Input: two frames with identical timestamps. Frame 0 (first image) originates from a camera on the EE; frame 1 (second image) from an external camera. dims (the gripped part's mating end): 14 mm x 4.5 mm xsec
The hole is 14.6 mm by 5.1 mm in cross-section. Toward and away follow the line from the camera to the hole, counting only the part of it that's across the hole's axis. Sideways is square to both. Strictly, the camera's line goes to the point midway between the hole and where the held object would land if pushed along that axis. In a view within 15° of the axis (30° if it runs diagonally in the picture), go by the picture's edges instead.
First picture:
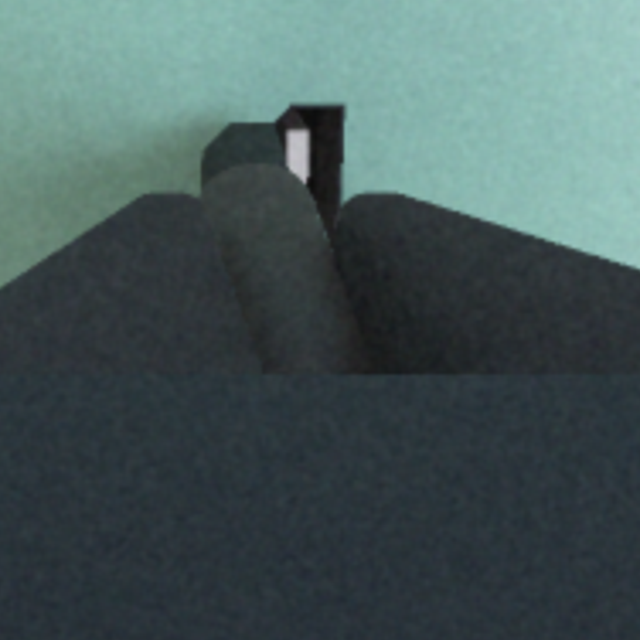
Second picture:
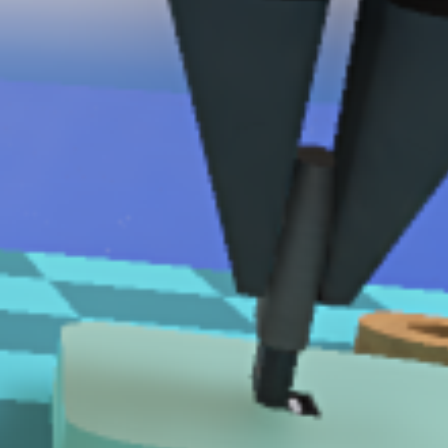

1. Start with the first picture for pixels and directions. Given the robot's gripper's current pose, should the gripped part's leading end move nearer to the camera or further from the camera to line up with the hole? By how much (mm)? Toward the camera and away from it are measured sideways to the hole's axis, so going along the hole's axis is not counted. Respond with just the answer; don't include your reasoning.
2 mm further
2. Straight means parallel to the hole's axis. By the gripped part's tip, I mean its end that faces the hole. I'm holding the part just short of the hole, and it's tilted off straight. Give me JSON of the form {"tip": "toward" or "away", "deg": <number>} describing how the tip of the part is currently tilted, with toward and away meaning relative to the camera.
{"tip": "toward", "deg": 7}
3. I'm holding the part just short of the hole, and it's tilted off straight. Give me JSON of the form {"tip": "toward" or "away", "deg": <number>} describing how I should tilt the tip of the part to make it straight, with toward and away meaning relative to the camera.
{"tip": "away", "deg": 7}
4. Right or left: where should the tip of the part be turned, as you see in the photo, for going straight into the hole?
left
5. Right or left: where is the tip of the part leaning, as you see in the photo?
right
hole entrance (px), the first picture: (297, 216)
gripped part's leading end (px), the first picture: (233, 219)
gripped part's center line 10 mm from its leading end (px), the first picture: (251, 291)
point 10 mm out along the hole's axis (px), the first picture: (321, 267)
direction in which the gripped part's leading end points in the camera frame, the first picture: [0.00, -0.34, 0.94]
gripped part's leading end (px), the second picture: (268, 391)
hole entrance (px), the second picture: (297, 402)
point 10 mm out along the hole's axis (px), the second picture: (309, 336)
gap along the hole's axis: 1 mm
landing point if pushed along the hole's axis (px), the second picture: (267, 398)
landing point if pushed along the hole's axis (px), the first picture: (231, 214)
